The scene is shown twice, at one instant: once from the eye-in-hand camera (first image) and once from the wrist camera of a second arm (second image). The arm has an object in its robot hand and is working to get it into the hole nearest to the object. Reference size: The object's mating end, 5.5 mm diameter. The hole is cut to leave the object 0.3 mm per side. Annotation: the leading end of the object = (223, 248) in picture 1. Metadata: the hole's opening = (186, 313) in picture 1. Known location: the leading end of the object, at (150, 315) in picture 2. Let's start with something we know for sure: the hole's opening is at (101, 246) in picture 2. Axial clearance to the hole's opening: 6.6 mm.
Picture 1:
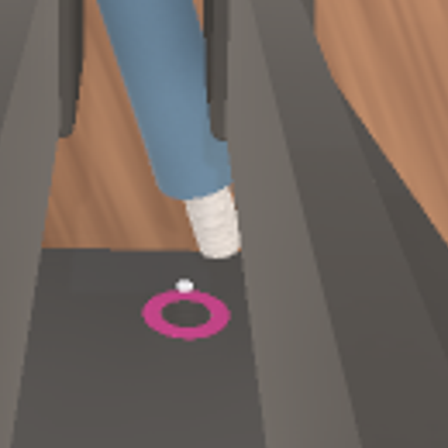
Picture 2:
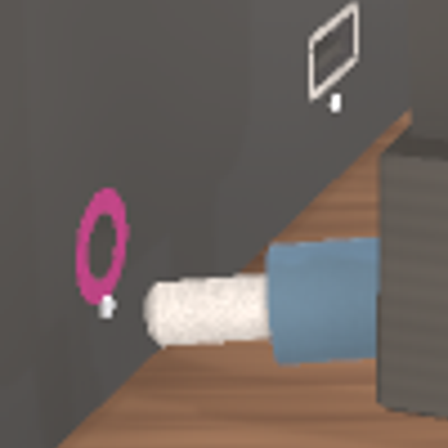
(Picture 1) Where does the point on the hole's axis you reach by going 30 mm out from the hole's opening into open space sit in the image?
(191, 79)
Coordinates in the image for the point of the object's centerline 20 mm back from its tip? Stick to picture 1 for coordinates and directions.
(179, 108)
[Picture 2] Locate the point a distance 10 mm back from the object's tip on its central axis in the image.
(264, 306)
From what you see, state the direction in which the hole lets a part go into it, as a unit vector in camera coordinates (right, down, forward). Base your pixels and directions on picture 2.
[-0.91, -0.18, 0.38]
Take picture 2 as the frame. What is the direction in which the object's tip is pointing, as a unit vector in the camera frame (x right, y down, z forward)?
[-0.98, 0.06, 0.19]
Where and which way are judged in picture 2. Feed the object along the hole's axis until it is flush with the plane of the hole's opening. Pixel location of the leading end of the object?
(81, 305)
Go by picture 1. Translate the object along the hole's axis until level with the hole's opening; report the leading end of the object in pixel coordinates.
(221, 297)
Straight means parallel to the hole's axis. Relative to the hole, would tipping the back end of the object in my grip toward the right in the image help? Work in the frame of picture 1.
Yes
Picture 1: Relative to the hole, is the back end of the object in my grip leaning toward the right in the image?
No
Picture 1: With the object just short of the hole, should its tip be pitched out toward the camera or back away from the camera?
Out toward the camera
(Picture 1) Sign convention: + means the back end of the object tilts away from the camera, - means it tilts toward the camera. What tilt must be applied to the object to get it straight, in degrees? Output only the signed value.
+7
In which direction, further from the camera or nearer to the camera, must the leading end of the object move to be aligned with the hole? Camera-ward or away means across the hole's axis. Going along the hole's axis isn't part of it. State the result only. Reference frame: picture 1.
Nearer
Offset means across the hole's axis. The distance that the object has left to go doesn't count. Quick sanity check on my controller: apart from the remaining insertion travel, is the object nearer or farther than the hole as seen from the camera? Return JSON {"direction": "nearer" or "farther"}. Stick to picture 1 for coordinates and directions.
{"direction": "farther"}
